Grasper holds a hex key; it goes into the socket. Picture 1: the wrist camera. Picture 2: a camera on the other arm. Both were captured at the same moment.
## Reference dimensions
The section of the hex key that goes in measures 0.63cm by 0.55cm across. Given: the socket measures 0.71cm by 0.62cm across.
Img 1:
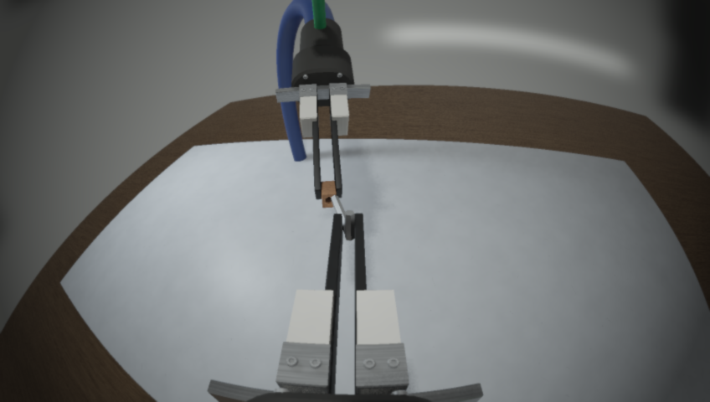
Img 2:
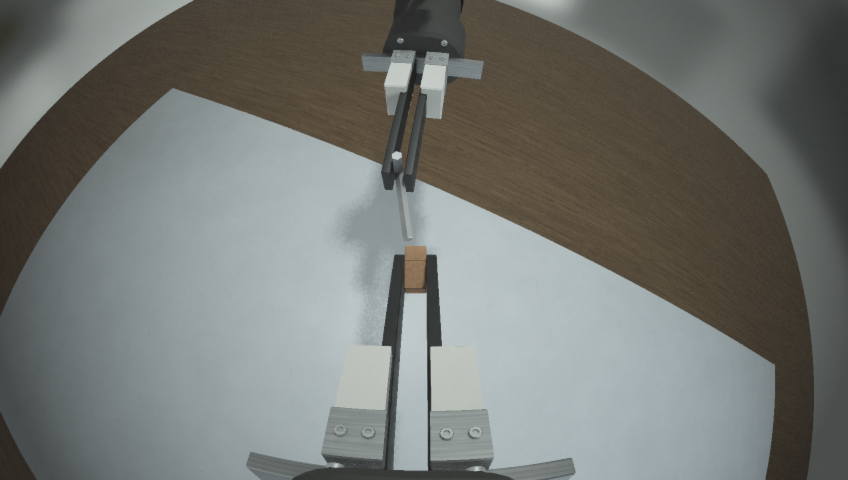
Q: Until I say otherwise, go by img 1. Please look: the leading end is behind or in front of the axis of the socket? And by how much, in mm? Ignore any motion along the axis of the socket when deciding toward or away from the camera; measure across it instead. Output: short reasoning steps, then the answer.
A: Img 1: leading end at (334, 198), socket at (329, 201)
Img 2: leading end at (408, 239), socket at (415, 249)
Let g be the gap along the axis, d the offset away from img 1's camera, and s the offset to the right in img 1
s ≈ 4.4 mm
In img 1 it looks -1.8 mm out along the axis: 0.5 g + 0.87 d - 0.02 s = -1.8
In img 2 it looks 5.5 mm out along the axis: 0.94 g - 0.34 d = 5.5
Solving: g = 4.3 mm, d = -4.4 mm
Answer: 4.4 mm in front
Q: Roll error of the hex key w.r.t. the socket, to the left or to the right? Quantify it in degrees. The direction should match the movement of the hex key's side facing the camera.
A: Unclear from this view: somewhere between 22° left and 12° right. I'd look again from closer, or from another side.
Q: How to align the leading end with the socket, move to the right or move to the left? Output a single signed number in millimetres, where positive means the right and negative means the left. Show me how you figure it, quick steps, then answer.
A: Leading end at (334, 198), socket at (329, 201)
Gap along the axis ≈ 4.3 mm
Pushed straight in, it lands at (334, 195)
Its miss has a component of 5.6 px to the right
Scale that way ≈ 1.26 px/mm
Offset = 5.6 / 1.26 = 4.4 mm
Answer: -4.4
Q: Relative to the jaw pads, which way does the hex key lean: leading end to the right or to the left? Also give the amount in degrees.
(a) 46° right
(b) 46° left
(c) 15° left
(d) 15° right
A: c
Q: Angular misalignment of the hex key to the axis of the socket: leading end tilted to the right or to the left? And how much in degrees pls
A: 8° left
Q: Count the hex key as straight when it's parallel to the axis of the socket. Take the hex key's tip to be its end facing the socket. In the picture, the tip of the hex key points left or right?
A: left
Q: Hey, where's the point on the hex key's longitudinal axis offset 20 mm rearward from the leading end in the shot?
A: (340, 212)
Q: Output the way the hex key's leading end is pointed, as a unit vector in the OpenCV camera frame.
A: [-0.27, -0.50, 0.83]
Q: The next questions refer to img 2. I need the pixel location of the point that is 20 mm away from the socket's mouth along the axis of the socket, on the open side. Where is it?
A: (416, 217)
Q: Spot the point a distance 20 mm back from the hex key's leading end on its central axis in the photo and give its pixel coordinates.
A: (403, 208)
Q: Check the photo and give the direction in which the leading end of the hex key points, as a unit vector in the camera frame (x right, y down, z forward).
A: [0.15, 0.91, -0.38]
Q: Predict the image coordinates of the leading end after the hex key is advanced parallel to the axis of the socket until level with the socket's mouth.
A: (407, 246)
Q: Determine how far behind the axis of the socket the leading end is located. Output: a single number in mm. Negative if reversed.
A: -4.4
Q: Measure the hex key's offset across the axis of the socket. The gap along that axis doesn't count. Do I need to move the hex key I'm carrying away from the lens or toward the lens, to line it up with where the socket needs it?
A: I need to move it away from the lens.
